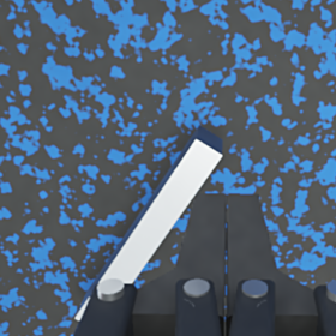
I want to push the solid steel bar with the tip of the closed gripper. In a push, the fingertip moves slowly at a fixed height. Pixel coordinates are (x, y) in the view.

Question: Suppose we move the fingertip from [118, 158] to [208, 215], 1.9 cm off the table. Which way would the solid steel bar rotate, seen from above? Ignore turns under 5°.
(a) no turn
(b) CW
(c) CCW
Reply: b
